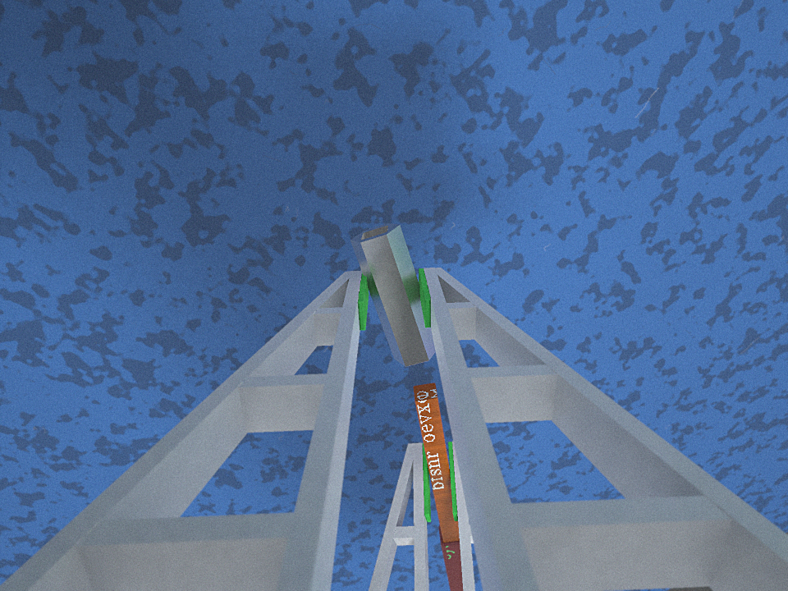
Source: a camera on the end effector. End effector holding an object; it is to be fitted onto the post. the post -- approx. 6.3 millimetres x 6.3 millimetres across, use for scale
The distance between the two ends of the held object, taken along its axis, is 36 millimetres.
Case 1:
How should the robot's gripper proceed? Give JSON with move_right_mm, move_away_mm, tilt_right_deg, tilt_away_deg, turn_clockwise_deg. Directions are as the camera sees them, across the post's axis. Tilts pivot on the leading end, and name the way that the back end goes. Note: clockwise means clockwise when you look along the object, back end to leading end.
{"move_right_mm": 0.3, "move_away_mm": -4.2, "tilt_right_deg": 8, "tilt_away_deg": -9, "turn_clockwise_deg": -1}
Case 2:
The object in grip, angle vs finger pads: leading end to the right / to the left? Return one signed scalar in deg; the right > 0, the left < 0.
16
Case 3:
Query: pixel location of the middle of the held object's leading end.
[417, 353]
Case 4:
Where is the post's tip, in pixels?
[425, 391]
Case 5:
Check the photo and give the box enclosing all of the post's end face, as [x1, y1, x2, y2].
[413, 382, 437, 401]
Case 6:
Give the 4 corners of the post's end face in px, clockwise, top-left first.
[413, 386], [435, 382], [437, 398], [414, 401]
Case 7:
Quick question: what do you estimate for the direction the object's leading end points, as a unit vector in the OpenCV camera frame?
[0.31, 0.88, 0.36]
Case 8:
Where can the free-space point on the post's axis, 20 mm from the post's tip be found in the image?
[414, 334]
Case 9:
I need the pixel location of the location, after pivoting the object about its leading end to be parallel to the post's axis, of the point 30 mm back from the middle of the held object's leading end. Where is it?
[399, 256]
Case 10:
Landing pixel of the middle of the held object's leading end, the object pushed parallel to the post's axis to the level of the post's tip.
[422, 382]
